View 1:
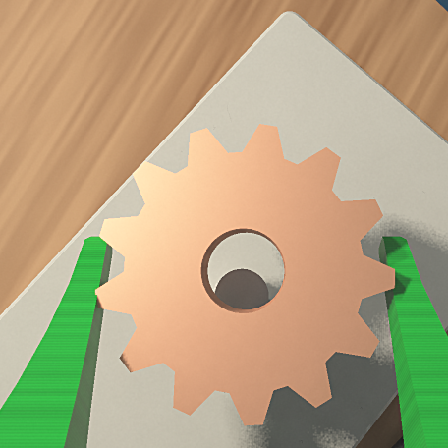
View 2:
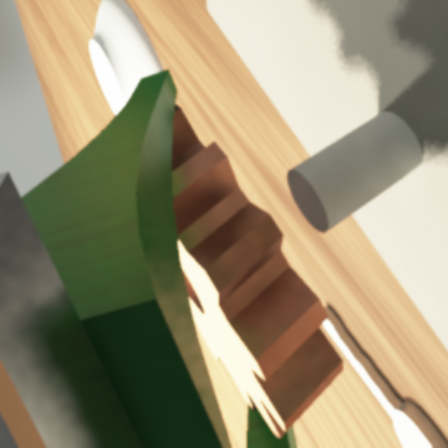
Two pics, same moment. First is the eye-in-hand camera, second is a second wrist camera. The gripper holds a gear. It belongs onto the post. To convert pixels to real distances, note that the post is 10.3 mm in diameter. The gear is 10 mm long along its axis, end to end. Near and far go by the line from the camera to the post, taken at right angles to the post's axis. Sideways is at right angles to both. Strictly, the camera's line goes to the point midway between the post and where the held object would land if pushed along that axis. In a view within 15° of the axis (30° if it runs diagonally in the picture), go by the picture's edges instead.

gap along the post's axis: 11.6 mm
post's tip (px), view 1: x=241, y=296
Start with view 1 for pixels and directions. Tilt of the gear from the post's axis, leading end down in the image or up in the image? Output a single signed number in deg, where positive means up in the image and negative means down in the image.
2
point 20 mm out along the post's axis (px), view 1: x=250, y=296
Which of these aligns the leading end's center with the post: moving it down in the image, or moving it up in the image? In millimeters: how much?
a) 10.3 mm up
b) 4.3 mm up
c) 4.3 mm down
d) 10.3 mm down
c
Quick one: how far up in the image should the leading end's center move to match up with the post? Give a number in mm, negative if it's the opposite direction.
-4.3
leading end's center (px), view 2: x=231, y=227
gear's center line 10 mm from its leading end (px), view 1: x=243, y=270
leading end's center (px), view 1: x=245, y=270
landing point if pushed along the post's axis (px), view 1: x=241, y=273
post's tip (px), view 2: x=306, y=200
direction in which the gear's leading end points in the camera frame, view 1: [0.05, 0.10, 0.99]
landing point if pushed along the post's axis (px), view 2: x=291, y=189
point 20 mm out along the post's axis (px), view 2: x=196, y=273
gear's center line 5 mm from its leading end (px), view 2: x=205, y=249
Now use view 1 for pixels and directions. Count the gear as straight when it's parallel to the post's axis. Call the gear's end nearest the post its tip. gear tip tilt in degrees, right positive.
7
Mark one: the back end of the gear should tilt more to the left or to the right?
right
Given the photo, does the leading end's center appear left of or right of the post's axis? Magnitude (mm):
left, 0.1 mm
